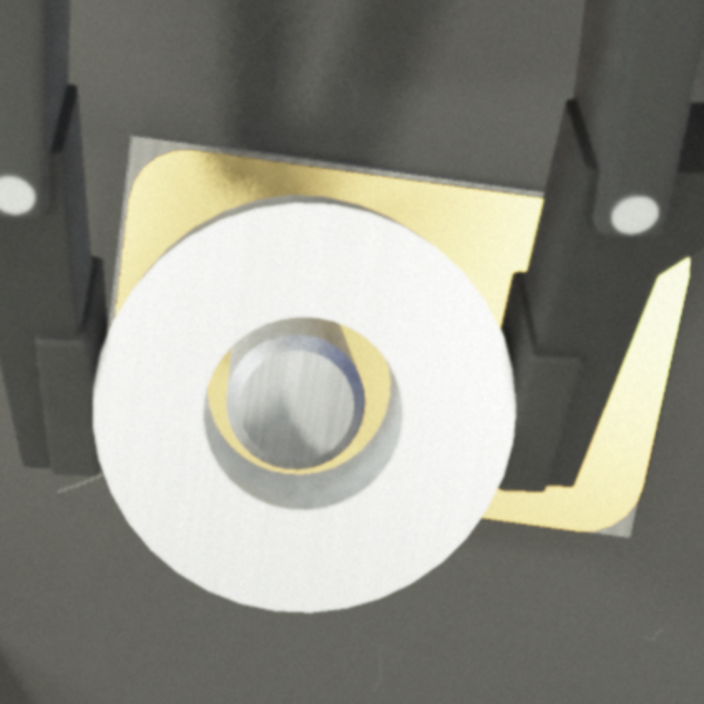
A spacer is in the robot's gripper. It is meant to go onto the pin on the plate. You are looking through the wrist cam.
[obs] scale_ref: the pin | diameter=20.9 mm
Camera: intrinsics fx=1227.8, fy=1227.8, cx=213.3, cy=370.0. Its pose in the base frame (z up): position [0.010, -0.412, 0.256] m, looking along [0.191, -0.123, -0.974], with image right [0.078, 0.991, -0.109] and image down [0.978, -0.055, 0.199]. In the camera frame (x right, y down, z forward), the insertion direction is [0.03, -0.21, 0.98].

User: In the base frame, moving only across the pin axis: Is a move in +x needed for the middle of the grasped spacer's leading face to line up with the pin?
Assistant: Yes

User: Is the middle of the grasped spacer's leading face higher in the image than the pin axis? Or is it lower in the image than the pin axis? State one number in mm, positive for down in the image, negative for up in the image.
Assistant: -6.0

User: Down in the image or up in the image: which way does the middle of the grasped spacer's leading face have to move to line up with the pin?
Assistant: Down

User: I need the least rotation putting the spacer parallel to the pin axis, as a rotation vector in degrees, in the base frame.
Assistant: [0, 0, 0]

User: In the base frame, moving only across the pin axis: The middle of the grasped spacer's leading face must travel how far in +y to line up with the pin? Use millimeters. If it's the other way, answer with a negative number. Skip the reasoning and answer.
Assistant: -0.2

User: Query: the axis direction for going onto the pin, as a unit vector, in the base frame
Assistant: [-0.02, -0.08, -1.00]

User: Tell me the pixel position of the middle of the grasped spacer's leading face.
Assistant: (298, 386)

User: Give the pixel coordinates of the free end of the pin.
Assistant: (296, 406)

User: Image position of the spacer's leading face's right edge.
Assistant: (489, 387)

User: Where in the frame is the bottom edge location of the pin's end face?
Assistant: (295, 461)

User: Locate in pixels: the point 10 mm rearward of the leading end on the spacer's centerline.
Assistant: (301, 403)

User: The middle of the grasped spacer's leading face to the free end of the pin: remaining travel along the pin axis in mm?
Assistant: Hard to tell when looking along the axis: probably 2 to 22 mm. A look from the side would settle it.

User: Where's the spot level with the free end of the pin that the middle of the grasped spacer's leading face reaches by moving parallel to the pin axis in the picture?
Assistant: (295, 366)

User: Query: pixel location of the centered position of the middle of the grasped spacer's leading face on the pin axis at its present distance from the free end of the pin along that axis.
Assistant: (299, 429)
